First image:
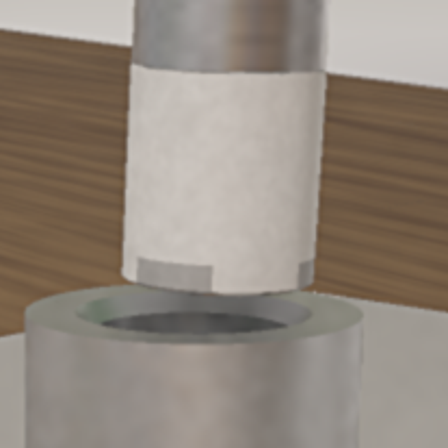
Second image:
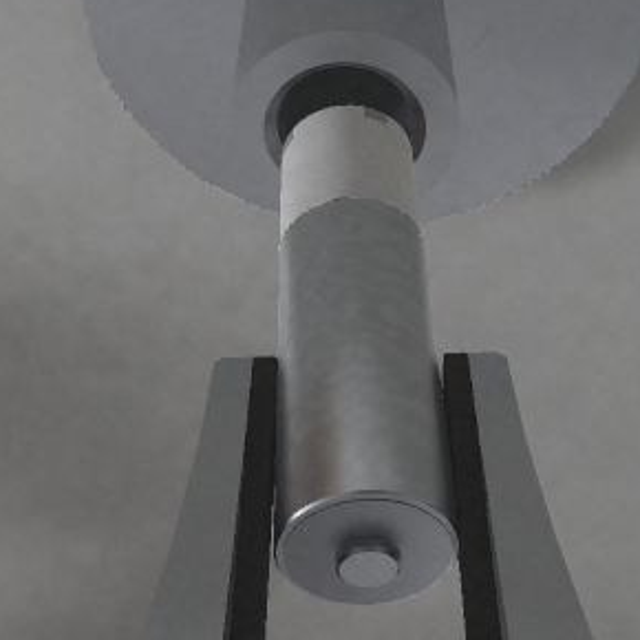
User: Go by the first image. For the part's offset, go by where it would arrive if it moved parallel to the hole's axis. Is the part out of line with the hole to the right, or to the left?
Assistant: right
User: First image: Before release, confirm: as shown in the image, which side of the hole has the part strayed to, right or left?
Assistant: Right
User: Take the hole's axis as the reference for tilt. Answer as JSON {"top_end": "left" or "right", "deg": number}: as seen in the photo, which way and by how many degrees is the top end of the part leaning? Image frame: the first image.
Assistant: {"top_end": "right", "deg": 2}
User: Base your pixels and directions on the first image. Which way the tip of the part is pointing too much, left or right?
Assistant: It points too much to the left.
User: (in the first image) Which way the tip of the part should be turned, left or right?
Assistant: It should be turned to the right.
